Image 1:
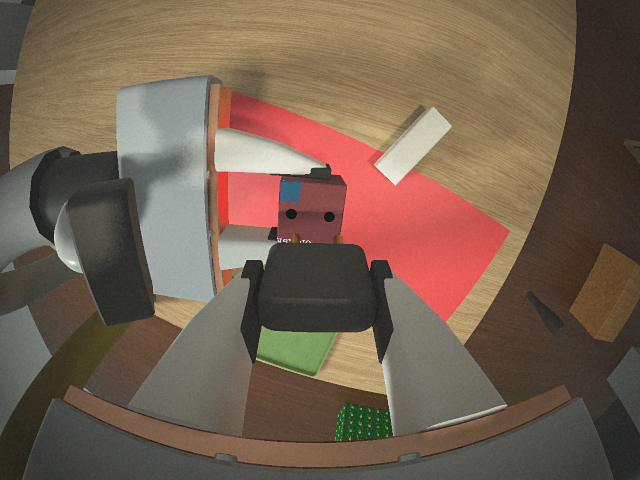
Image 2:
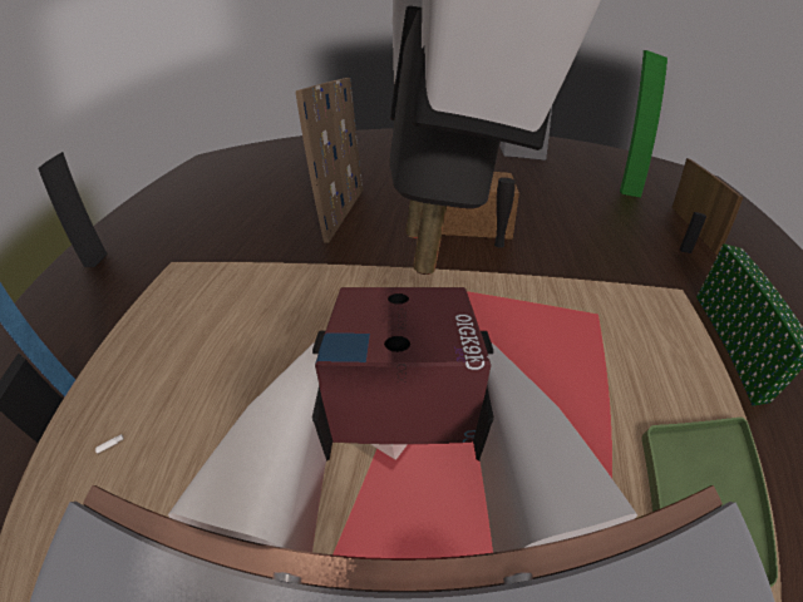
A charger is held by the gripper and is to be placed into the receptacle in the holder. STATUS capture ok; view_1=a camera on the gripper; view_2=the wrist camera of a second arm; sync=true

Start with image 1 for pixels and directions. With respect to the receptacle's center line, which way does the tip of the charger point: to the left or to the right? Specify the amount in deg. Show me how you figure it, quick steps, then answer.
Tip at (316,237)
30 mm back along its center line: (316,282)
If it were straight, that would be at (320,273)
The difference has a component of 4.0 px to the left
At about 2.86 px/mm, that's 4.0 / 2.86 = 1.4 mm
Its tail end leans asin(1.4 / 30) = 3° that way, so its tip points to the right
=> 3° right

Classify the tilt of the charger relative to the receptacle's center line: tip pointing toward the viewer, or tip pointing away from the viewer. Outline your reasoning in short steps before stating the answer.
Tip at (316,237)
30 mm back along its center line: (316,282)
If it were straight, that would be at (320,273)
The difference has a component of 8.4 px away from the viewer
At about 2.36 px/mm, that's 8.4 / 2.36 = 3.6 mm
Its tail end leans asin(3.6 / 30) = 7° that way, so its tip points toward the viewer
=> Toward

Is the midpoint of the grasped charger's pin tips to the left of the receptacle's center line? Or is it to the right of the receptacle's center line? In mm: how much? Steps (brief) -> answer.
Tip at (316,237), receptacle at (310,215)
Gap along the axis ≈ 15.8 mm
Pushed straight in, it lands at (315,224)
Its miss has a component of 4.6 px to the right
Scale that way ≈ 2.0 px/mm
Offset = 4.6 / 2.0 = 2.3 mm
=> 2.3 mm right

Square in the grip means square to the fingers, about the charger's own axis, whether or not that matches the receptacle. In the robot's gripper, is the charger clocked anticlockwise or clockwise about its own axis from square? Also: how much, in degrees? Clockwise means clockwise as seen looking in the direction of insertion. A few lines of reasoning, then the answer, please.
Across its tip, its midline runs from (291,236) to (342,238)
Square in the fingers, that would run from (291,237) to (342,237)
So it's rolled about 2° clockwise
=> 2° clockwise

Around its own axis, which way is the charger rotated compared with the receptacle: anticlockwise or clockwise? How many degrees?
4° anticlockwise

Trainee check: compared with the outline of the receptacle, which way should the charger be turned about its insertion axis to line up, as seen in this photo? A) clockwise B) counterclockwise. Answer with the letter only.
A

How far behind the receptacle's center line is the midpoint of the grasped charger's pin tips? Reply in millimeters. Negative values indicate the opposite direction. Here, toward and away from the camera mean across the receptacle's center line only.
5.0

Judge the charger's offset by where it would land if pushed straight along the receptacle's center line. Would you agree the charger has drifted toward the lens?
No
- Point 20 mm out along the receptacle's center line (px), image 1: (311,231)
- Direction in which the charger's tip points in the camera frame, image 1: [-0.01, -0.53, 0.84]
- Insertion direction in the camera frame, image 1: [-0.05, -0.43, 0.90]
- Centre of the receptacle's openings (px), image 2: (397,318)
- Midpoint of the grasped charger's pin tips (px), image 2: (418,251)
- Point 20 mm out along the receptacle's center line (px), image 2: (397,238)
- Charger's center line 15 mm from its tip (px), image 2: (428,185)
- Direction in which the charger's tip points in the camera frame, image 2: [-0.12, 0.84, 0.53]
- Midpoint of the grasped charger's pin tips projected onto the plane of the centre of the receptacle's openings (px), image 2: (416,311)
